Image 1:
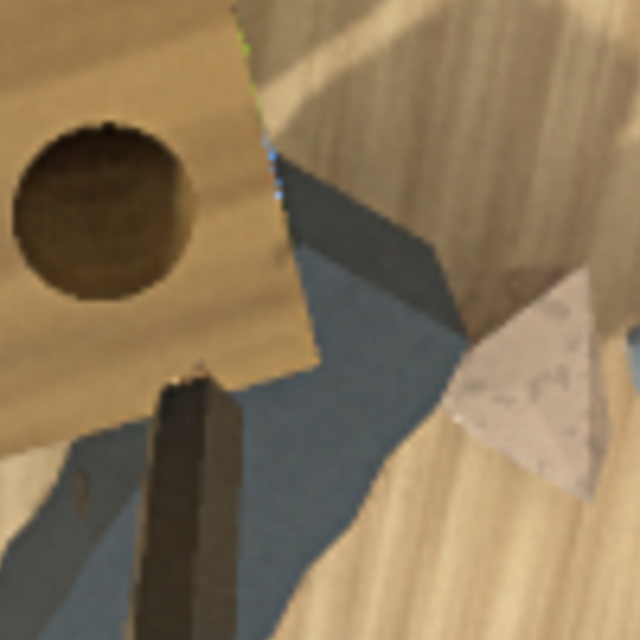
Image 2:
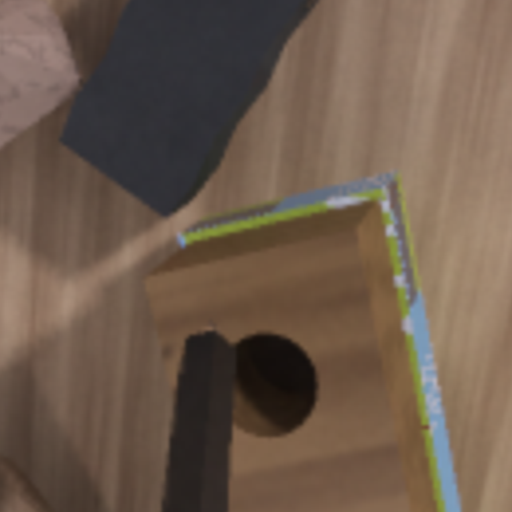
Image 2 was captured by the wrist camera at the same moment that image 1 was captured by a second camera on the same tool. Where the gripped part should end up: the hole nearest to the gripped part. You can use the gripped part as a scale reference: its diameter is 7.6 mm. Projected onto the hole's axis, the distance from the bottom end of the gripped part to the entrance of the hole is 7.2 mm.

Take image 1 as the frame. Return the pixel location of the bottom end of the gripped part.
[200, 367]
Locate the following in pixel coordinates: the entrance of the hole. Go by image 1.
[104, 214]
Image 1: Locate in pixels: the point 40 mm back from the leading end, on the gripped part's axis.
[183, 575]
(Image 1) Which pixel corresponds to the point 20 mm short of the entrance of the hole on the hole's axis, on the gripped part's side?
[132, 341]
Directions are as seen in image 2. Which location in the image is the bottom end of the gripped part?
[210, 324]
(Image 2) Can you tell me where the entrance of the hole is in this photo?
[266, 386]
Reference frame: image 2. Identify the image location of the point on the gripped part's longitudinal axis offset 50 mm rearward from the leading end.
[196, 486]
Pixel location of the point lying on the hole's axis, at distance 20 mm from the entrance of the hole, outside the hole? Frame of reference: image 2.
[242, 421]
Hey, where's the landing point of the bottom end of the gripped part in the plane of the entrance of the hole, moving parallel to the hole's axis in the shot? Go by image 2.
[220, 314]
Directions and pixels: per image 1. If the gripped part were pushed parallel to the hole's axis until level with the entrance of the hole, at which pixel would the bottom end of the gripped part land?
[188, 322]
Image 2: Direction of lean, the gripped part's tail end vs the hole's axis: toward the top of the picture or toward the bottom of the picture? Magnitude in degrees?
Down, 9°
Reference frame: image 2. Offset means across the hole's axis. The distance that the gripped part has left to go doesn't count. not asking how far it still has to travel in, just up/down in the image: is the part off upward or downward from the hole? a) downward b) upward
b
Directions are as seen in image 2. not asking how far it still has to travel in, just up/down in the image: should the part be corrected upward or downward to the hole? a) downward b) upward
a
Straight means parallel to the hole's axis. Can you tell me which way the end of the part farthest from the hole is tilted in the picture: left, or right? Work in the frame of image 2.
Right
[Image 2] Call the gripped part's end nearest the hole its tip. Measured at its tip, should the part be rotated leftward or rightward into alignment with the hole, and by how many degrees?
Rightward, 9°
